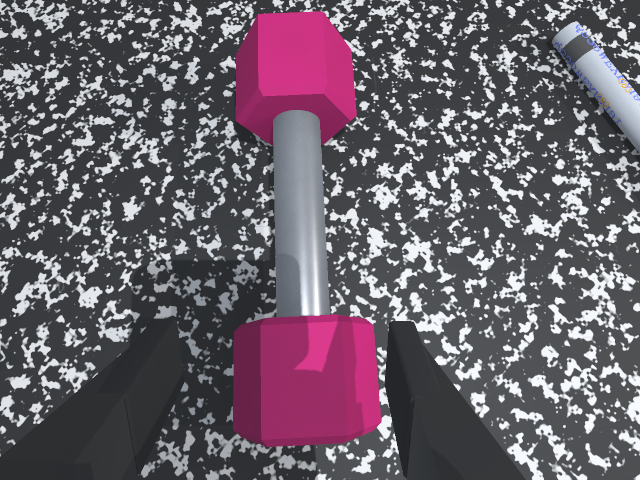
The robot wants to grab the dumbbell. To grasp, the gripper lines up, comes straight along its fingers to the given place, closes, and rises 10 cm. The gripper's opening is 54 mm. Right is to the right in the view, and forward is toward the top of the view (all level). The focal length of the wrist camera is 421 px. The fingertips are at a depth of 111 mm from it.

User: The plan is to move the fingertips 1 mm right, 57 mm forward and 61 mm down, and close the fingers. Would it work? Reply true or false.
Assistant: false

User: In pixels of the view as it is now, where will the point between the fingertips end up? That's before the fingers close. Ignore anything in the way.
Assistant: (300, 220)

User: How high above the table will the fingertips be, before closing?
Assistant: 43 mm

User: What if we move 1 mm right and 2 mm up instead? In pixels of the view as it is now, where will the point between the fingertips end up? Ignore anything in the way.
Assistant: (286, 351)

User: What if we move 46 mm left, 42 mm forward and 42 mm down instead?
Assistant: (176, 241)

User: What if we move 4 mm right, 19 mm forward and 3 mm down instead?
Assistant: (300, 283)

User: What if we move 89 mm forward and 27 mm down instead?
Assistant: (295, 113)

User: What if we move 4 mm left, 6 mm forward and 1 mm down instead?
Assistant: (270, 331)

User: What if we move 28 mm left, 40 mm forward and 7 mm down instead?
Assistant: (196, 219)

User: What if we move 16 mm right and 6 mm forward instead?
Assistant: (343, 331)
